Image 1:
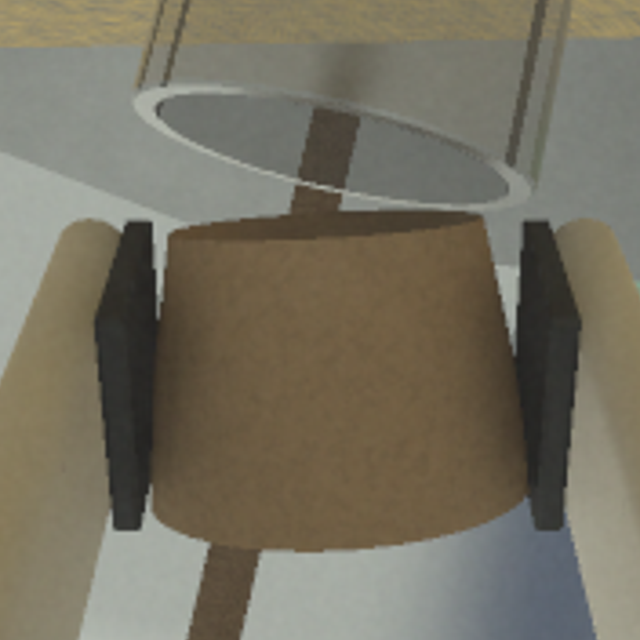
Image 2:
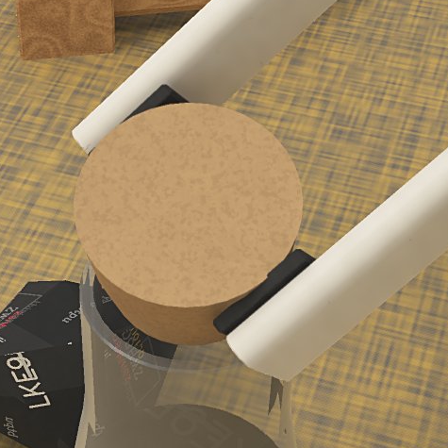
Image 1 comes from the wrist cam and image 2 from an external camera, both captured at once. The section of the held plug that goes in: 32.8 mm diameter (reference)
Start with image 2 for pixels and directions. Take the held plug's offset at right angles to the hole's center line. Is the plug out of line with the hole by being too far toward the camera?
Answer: Yes
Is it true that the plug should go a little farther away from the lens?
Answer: Yes
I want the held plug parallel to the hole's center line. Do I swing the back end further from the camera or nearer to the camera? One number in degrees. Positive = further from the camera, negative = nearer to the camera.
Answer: 21
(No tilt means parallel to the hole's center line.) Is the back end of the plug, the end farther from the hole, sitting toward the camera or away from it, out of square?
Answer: Toward the camera
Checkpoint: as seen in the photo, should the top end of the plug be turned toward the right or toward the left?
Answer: right
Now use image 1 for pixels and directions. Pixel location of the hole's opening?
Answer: [331, 154]
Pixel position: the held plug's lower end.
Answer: [325, 223]
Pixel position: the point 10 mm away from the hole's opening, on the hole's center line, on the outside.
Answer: [306, 258]
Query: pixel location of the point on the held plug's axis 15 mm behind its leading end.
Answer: [334, 386]
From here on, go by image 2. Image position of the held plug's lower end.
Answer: [191, 265]
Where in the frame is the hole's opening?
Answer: [189, 287]
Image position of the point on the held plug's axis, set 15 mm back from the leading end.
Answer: [188, 227]
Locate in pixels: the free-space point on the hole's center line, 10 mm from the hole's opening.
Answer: [190, 245]
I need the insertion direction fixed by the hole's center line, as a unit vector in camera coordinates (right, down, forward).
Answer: [0.05, 0.72, 0.70]
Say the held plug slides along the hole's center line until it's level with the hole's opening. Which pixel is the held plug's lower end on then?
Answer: [190, 291]
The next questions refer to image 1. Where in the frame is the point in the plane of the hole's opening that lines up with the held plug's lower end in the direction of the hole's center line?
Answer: [341, 157]
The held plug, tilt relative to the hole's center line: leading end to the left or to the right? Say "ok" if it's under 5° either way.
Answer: left
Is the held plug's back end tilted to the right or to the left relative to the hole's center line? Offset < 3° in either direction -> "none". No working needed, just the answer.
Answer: right
